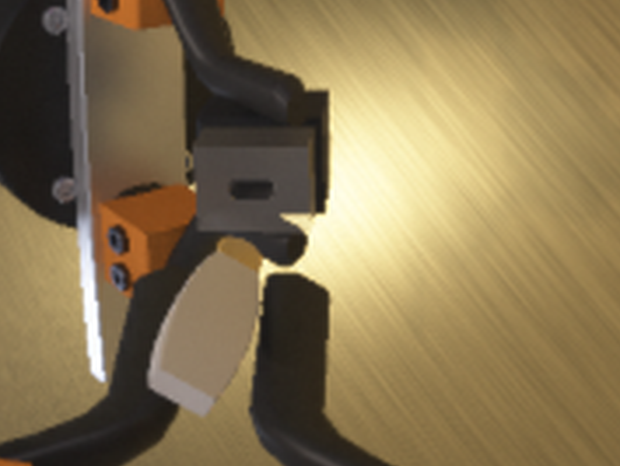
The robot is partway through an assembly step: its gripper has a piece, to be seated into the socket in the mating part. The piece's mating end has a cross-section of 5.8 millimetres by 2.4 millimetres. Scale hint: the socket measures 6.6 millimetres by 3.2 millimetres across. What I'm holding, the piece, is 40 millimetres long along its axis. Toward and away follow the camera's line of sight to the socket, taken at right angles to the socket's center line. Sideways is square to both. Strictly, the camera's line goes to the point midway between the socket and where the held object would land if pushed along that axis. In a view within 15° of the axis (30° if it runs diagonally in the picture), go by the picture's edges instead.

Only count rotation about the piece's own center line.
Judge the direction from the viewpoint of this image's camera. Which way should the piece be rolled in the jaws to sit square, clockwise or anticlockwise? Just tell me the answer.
anticlockwise
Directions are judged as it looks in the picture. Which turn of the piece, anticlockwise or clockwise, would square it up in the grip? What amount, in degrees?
anticlockwise, 30°
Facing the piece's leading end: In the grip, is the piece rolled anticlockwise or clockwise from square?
anticlockwise
